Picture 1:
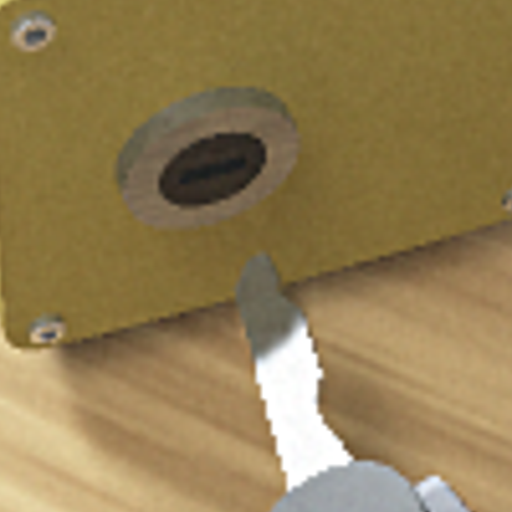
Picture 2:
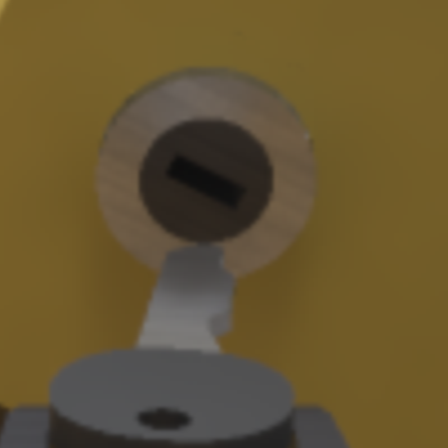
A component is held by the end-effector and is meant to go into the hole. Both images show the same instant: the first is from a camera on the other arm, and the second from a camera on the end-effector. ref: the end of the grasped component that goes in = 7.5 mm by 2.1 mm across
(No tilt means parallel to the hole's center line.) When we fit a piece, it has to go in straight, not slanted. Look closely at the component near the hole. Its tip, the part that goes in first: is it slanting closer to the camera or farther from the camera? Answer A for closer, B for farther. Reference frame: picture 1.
B
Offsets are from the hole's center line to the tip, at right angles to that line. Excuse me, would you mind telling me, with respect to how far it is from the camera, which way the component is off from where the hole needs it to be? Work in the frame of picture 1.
Too far from the camera
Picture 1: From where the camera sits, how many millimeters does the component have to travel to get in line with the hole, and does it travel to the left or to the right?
0.7 mm, to the left
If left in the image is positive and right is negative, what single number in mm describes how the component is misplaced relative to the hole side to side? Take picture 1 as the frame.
-0.7 mm
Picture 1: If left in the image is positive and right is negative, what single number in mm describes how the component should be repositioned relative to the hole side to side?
+0.7 mm
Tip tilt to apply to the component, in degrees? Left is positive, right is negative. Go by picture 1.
+6°
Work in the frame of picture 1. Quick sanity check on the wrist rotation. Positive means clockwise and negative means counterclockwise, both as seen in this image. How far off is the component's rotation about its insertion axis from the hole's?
-26°
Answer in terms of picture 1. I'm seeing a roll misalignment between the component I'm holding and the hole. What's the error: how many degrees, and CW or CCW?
26° CCW
